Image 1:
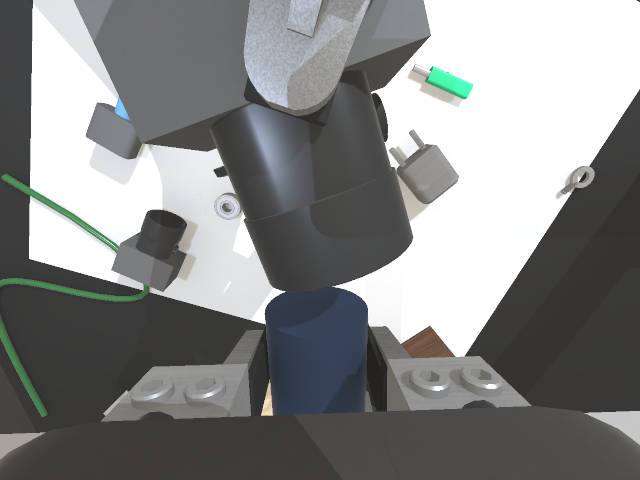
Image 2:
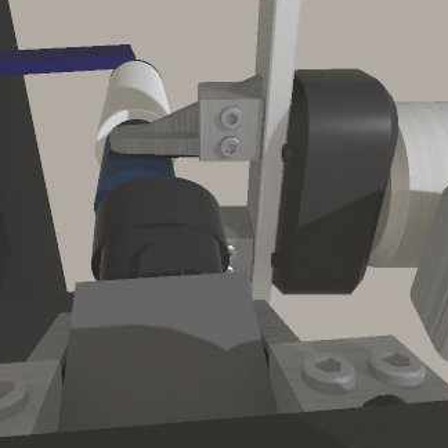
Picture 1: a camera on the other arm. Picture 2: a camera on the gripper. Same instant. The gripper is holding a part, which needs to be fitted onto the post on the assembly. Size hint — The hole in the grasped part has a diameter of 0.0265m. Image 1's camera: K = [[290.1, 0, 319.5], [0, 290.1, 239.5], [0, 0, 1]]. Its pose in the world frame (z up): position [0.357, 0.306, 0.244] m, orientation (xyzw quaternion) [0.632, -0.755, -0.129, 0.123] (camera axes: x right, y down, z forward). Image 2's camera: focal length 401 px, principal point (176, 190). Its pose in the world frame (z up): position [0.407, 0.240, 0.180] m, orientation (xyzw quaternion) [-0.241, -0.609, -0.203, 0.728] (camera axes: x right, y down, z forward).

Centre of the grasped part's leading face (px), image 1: (338, 254)
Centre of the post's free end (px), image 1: (316, 307)
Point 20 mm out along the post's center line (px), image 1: (314, 226)
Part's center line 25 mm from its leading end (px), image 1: (297, 134)
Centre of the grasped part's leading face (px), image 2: (158, 220)
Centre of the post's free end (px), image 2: (137, 208)
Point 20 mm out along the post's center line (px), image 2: (138, 250)
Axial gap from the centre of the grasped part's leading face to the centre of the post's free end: 15.0 mm
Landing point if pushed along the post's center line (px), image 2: (155, 191)
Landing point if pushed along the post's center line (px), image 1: (338, 318)

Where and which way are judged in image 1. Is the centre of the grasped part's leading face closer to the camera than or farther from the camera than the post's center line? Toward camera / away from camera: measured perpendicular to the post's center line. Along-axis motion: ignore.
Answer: Closer

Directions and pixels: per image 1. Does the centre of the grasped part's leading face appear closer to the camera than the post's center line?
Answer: Yes

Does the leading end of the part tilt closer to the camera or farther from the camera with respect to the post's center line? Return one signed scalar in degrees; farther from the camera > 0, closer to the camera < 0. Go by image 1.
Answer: -1

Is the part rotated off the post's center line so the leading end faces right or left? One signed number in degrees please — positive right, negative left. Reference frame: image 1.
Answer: +18

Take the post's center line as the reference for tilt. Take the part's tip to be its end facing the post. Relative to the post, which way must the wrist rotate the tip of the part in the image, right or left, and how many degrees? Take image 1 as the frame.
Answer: Left, 18 degrees

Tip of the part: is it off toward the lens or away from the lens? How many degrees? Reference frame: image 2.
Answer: Toward the lens, 18°

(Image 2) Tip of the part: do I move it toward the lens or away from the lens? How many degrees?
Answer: Away from the lens, 18°

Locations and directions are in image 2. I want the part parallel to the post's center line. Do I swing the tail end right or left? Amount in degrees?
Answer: Right, 1 degree
